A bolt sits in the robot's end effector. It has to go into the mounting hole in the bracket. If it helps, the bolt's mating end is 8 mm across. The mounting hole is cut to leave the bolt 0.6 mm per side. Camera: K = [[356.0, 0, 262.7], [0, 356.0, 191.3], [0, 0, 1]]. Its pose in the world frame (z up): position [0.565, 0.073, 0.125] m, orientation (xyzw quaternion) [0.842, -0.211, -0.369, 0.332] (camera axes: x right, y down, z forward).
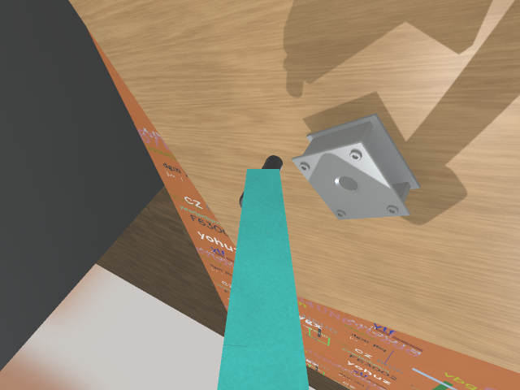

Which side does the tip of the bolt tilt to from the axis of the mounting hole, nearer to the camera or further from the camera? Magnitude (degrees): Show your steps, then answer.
Tip at (274, 162)
10 mm back along its center line: (268, 174)
If it were straight, that would be at (264, 177)
The difference has a component of 4.0 px nearer to the camera
At about 1.26 px/mm, that's 4.0 / 1.26 = 3.2 mm
Its tail end leans asin(3.2 / 10) = 19° that way, so its tip points further from the camera
Answer: 19° further
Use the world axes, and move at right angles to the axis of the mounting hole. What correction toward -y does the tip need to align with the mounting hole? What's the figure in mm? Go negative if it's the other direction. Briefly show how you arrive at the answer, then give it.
Move to the right ≈ 33.9 mm, along [0.56, -0.83, 0.00]
Move further from the camera ≈ 1.4 mm, along [-0.83, -0.56, 0.00]
y: 33.9 × -0.83 + 1.4 × -0.56 = -28.9 mm
Answer: 28.9
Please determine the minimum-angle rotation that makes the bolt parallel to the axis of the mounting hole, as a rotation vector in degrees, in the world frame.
[4, -20, 0]
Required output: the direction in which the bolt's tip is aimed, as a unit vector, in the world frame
[-0.34, -0.07, -0.94]
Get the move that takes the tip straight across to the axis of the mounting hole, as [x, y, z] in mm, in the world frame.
[17.7, -29.0, 0.0]
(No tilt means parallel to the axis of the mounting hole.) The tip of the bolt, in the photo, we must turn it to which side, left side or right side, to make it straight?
right
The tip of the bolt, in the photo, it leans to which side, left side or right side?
left
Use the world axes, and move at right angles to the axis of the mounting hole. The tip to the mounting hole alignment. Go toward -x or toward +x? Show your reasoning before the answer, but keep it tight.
Move to the right ≈ 33.9 mm, along [0.56, -0.83, 0.00]
Move further from the camera ≈ 1.4 mm, along [-0.83, -0.56, 0.00]
x: 33.9 × 0.56 + 1.4 × -0.83 = 17.8 mm
Answer: +x
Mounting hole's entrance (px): (347, 184)
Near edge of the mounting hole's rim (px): (351, 179)
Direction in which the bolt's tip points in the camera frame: [0.28, -0.59, 0.76]
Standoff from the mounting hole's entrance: 11.1 mm
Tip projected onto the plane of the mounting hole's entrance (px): (285, 146)
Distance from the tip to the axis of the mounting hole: 34.0 mm
